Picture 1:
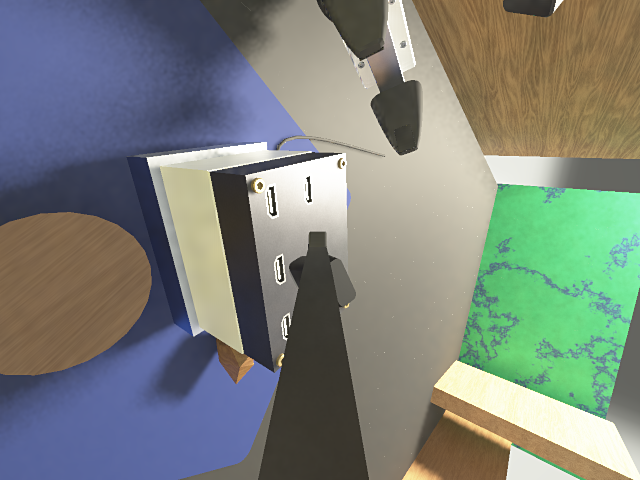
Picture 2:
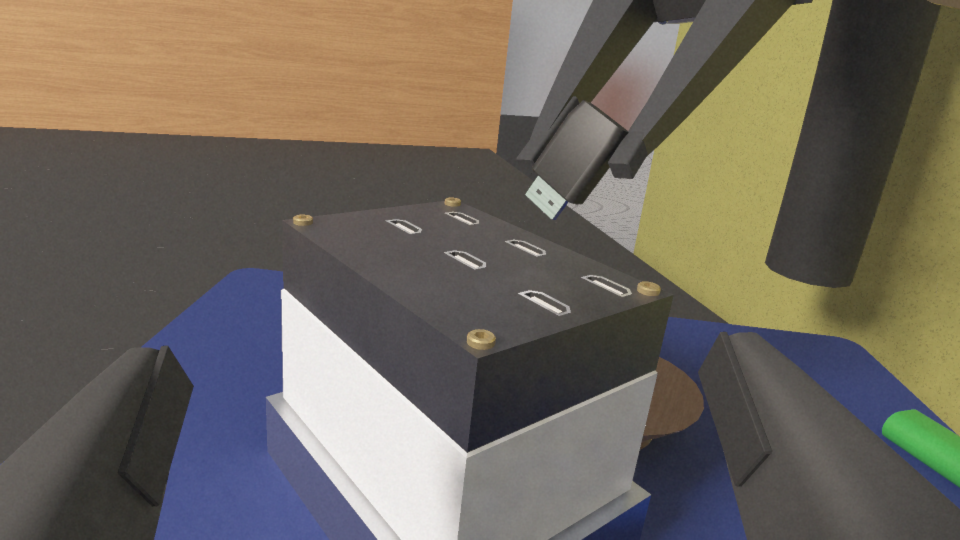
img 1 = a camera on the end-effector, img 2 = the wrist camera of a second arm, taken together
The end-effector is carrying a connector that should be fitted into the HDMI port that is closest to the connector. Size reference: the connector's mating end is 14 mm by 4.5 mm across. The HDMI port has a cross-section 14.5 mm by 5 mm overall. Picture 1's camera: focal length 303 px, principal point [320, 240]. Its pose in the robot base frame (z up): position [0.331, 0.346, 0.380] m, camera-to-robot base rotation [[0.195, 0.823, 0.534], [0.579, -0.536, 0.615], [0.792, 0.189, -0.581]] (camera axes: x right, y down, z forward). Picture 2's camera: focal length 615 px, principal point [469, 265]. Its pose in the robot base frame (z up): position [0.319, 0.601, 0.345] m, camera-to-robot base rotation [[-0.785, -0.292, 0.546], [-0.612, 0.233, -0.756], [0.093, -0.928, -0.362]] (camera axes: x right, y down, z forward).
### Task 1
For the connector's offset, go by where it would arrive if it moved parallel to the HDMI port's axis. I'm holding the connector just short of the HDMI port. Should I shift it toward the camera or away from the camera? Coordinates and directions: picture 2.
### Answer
I should shift it toward the camera.
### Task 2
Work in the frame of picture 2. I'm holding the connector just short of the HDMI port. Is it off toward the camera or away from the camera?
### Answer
It's off away from the camera.
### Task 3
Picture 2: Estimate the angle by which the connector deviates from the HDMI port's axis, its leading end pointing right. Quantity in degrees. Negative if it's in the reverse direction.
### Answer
-27
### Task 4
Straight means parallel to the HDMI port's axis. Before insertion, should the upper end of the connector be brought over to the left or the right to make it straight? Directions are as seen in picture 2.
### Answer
left
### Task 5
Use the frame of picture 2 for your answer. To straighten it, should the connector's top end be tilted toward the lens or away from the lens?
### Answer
Away from the lens, 2 degrees.
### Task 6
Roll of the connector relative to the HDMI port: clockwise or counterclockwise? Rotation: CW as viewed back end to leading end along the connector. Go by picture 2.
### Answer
counterclockwise
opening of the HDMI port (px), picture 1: [279, 270]
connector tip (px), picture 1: [296, 278]
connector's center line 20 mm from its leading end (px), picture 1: [317, 280]
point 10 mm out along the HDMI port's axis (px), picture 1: [293, 275]
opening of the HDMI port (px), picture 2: [527, 247]
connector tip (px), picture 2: [541, 207]
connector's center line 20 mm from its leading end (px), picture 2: [575, 160]
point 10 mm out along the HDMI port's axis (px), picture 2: [531, 220]
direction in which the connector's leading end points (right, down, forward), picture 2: [-0.52, 0.75, 0.40]
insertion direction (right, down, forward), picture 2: [-0.09, 0.93, 0.36]
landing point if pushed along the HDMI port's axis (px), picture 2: [535, 247]
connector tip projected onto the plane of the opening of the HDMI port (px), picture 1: [275, 270]
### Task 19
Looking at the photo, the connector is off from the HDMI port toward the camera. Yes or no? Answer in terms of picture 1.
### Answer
Yes
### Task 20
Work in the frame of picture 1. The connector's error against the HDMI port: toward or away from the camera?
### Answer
Toward
